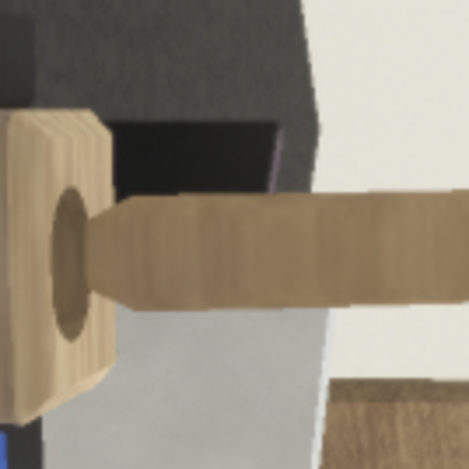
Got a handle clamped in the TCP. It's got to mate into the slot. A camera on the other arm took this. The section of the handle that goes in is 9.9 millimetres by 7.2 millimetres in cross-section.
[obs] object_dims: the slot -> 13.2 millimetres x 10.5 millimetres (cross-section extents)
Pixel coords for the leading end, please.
(88, 254)
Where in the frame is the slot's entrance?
(71, 264)
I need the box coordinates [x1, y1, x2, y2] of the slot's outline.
[51, 186, 90, 342]
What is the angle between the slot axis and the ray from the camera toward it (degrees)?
71.5°
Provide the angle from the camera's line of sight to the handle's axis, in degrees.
84.6°
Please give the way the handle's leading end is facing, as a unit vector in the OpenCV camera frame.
[-0.97, 0.01, -0.24]
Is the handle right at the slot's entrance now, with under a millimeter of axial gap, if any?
yes
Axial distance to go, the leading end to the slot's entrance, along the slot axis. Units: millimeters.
0.9 mm
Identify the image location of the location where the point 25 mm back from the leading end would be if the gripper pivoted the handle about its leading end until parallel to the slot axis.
(375, 258)
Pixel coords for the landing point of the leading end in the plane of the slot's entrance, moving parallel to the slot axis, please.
(78, 254)
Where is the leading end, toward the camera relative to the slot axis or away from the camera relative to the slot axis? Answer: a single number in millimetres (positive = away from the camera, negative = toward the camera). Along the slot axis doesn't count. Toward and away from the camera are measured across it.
1.9
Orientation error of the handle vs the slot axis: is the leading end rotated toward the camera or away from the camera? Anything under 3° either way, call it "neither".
toward
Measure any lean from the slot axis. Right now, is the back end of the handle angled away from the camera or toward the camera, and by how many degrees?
Away from the camera, 12.5 degrees
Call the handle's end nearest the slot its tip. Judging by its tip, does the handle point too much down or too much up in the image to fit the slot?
down
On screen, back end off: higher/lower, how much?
Higher, 2.0°
